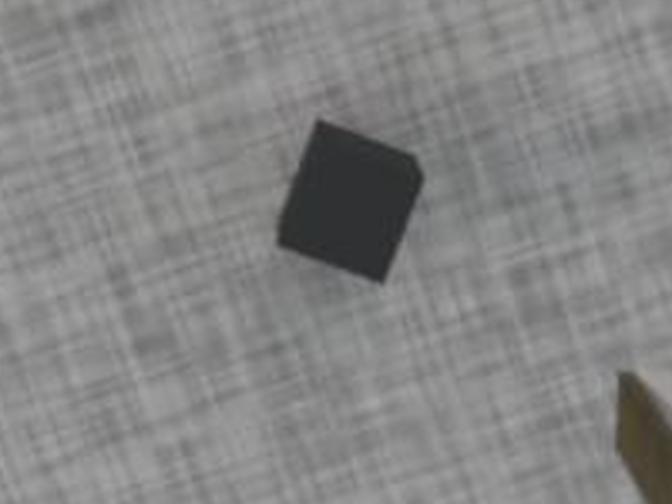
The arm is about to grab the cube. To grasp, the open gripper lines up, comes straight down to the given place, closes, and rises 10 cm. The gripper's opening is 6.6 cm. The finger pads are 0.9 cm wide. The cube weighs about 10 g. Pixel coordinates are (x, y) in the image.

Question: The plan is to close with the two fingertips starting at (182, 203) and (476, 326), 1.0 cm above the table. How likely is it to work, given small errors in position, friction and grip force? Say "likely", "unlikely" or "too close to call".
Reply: too close to call
